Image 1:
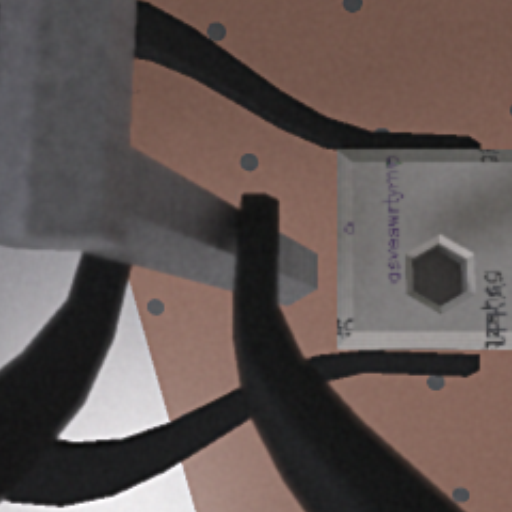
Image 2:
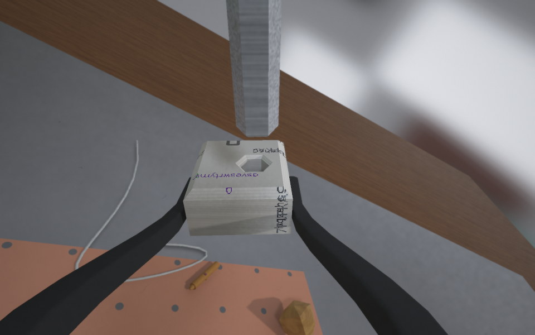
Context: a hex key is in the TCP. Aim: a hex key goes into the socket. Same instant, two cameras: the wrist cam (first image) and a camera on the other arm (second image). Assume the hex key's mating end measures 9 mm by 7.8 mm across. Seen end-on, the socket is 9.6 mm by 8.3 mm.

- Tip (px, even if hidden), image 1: (289, 271)
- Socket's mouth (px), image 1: (440, 274)
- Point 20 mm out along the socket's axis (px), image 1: (451, 262)
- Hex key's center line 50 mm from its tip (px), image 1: (175, 224)
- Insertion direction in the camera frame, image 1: [0.05, 0.21, 0.98]
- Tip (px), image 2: (257, 128)
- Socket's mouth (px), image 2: (253, 162)
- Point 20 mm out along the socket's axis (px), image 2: (252, 102)
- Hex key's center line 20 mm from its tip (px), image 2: (254, 28)
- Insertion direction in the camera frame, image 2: [0.00, 0.85, 0.53]
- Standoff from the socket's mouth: 22.0 mm
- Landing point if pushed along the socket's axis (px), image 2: (258, 206)
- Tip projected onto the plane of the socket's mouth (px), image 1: (298, 283)

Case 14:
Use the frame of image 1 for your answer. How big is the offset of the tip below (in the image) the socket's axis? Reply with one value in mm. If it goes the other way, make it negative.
1.4

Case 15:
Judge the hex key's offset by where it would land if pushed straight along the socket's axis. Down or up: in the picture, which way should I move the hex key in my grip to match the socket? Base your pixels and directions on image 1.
up

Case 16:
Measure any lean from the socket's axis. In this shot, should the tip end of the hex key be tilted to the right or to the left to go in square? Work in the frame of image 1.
It should be tilted to the left.

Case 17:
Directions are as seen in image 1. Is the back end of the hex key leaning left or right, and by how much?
Left, 8.0°

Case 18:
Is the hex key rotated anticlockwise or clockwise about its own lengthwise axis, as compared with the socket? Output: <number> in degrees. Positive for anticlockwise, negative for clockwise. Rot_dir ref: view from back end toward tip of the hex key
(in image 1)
-0.2
